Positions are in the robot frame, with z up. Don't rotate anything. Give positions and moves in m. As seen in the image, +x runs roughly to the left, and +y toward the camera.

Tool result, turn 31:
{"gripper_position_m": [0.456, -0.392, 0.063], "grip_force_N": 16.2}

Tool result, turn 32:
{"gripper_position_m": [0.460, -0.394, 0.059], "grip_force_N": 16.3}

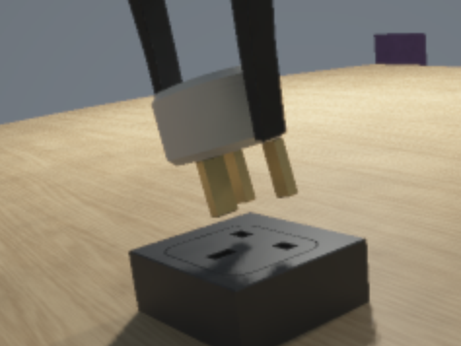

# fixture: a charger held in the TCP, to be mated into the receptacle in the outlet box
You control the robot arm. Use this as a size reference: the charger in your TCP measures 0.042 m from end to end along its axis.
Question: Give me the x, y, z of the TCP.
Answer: [0.460, -0.394, 0.059]
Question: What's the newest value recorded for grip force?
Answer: 16.3 N
